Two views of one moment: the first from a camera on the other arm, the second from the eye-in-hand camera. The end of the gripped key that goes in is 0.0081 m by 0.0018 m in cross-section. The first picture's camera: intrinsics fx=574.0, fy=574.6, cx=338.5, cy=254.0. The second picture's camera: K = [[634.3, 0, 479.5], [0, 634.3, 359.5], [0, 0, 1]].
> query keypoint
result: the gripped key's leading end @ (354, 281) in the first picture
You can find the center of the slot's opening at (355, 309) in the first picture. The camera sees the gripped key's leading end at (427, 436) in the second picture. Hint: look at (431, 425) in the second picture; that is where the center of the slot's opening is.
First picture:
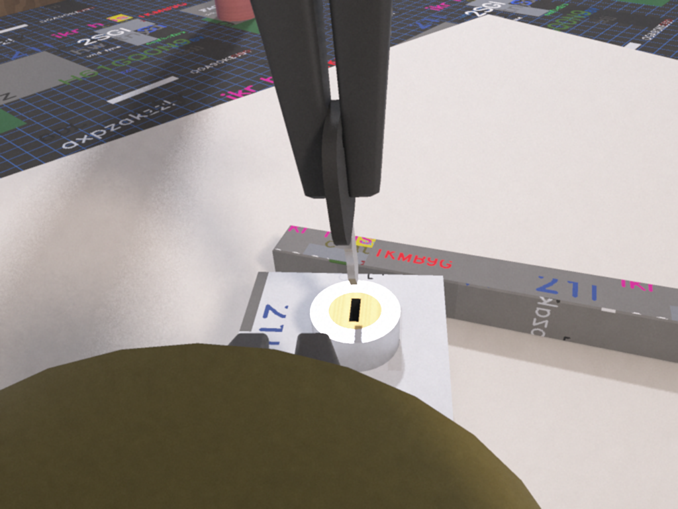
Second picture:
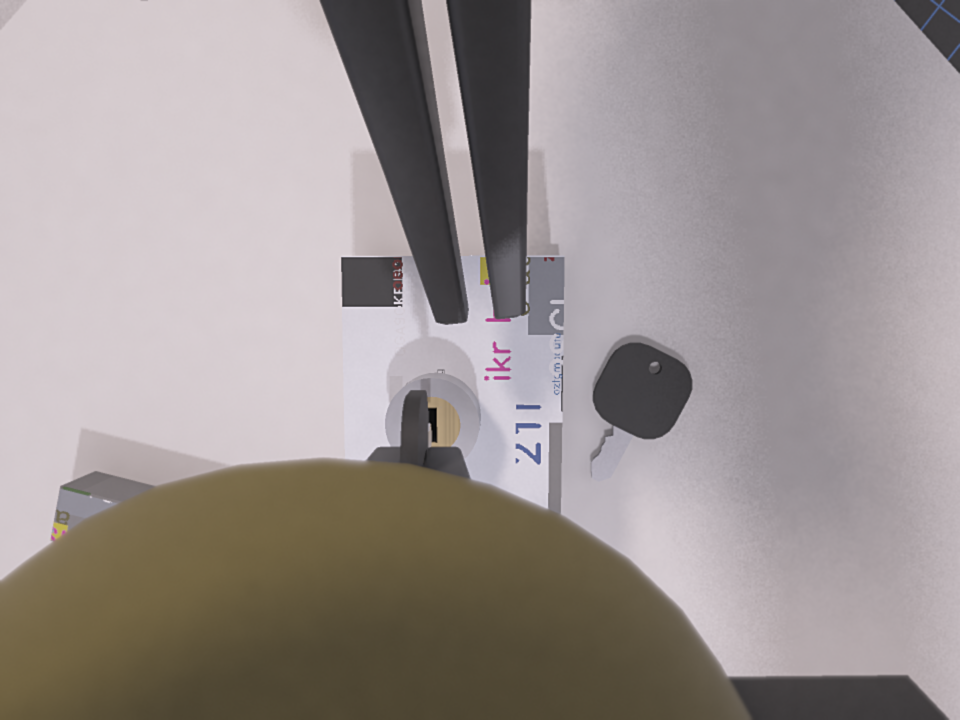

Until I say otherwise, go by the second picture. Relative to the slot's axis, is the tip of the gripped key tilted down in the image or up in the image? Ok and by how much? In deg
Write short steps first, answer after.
Tip at (427, 436)
20 mm back along its center line: (421, 454)
If it were straight, that would be at (415, 458)
The difference has a component of 3.6 px up in the image
At about 4.88 px/mm, that's 3.6 / 4.88 = 0.7 mm
Its rear end leans asin(0.7 / 20) = 2° that way, so its tip points down in the image
=> Down, 2 degrees

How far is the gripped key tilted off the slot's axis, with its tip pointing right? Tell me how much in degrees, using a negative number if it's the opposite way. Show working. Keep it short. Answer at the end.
Tip at (427, 436)
20 mm back along its center line: (421, 454)
If it were straight, that would be at (415, 458)
The difference has a component of 5.4 px right
At about 4.96 px/mm, that's 5.4 / 4.96 = 1.1 mm
Its rear end leans asin(1.1 / 20) = 3° that way, so its tip points left
=> -3

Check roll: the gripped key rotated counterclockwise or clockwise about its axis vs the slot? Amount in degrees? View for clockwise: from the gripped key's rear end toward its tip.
0 degrees

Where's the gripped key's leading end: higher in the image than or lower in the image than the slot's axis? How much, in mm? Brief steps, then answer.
Tip at (427, 436), slot at (431, 425)
Gap along the axis ≈ 8.8 mm
Pushed straight in, it lands at (431, 428)
Its miss has a component of 3.9 px down in the image
Scale that way ≈ 4.0 px/mm
Offset = 3.9 / 4.0 = 1.0 mm
=> Lower, 1.0 mm

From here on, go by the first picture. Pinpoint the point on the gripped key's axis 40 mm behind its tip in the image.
(336, 140)

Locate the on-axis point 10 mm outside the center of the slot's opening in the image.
(353, 280)

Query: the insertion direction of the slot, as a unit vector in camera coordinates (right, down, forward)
[0.05, 0.79, 0.61]

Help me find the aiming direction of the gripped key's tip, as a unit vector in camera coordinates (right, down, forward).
[0.11, 0.76, 0.64]

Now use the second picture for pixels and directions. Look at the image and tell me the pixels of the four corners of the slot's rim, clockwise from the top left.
(426, 407), (437, 407), (437, 442), (426, 442)

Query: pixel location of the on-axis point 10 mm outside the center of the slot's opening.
(427, 433)

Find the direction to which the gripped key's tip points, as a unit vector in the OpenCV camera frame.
[-0.02, -0.06, 1.00]

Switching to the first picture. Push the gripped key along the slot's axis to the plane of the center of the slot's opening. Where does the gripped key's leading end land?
(355, 307)

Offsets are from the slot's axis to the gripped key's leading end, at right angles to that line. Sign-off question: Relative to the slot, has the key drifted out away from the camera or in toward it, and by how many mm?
Out away from the camera, 1.0 mm

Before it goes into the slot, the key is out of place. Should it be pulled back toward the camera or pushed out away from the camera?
Pulled back

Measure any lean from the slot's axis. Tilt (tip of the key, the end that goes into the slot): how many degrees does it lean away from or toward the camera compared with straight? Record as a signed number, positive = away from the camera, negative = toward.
2°
